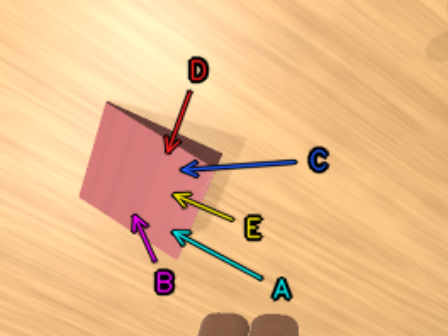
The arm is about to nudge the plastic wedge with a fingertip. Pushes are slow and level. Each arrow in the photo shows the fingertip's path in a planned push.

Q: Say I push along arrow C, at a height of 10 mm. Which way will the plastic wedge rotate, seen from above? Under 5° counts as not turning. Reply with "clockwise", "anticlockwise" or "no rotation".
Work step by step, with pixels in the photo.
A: The push goes from [294, 162] to [182, 169].
In the photo, it goes mostly left.
The center of mass is at [160, 186].
The push's line passes above the center of mass.
Pushing left, above the center of mass, turns it counterclockwise.
Answer: anticlockwise
